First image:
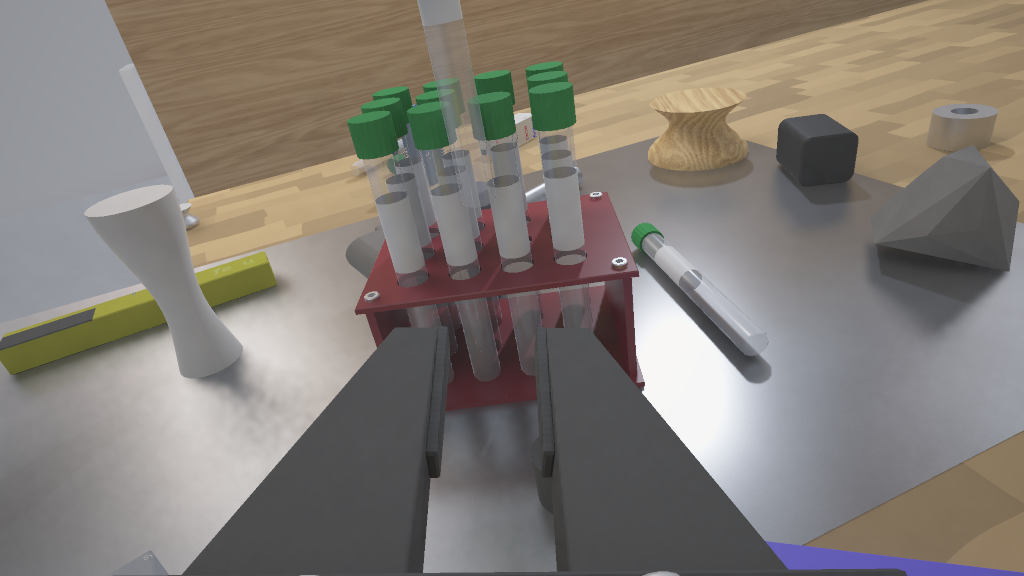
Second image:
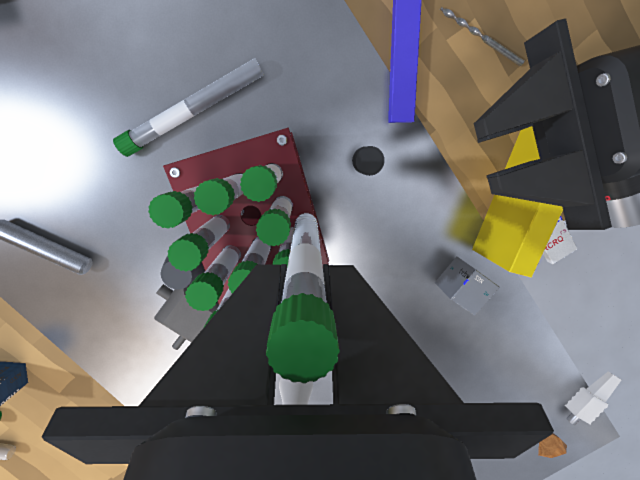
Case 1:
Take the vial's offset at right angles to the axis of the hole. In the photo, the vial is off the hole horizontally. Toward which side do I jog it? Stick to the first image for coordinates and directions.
The right side
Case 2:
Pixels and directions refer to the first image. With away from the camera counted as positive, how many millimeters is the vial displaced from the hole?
-30.6 mm
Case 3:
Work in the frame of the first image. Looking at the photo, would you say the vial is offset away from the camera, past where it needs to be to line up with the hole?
No
